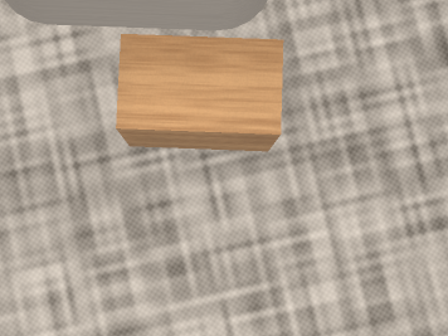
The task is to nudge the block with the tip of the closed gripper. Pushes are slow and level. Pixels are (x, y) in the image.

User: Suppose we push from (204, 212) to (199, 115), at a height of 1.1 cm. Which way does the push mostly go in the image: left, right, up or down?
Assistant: up

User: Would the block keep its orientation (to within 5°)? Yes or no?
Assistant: Yes
